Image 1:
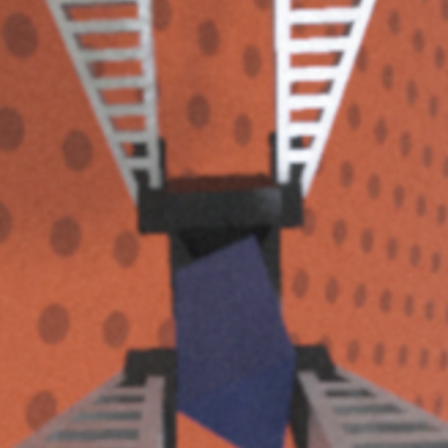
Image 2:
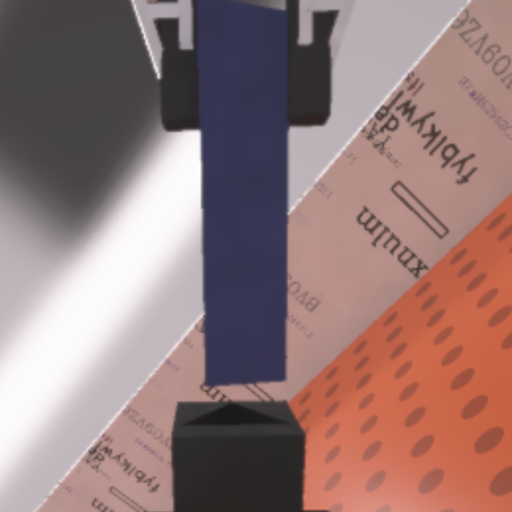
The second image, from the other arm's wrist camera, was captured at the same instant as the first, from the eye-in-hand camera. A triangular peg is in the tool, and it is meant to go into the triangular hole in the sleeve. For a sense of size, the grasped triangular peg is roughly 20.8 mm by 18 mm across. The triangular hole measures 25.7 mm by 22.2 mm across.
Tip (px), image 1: [225, 274]
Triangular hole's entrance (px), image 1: [225, 255]
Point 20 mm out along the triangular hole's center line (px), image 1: [228, 271]
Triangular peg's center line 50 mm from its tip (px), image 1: [238, 351]
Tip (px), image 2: [235, 381]
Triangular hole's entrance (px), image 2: [234, 416]
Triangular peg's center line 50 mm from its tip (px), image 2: [233, 153]
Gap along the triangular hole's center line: 7.7 mm
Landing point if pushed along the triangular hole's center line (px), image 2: [235, 413]
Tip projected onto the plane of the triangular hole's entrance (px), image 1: [224, 268]

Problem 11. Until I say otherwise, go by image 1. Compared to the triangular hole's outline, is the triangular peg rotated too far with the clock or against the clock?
against

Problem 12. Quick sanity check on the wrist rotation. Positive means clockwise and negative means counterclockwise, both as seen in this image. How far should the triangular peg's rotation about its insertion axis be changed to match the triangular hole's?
22.9°

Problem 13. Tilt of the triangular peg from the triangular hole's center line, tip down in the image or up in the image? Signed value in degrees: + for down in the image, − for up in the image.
-4.6

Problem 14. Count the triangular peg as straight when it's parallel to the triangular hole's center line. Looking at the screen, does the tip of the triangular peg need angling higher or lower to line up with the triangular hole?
Lower

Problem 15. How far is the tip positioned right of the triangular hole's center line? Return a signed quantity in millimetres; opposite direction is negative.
-0.2

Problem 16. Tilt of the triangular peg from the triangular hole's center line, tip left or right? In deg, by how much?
Left, 0.6°

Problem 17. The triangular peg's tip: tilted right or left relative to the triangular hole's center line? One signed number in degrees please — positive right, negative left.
-0.6

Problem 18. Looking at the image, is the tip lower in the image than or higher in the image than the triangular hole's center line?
Lower

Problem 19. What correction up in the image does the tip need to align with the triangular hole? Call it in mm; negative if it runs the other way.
+3.4
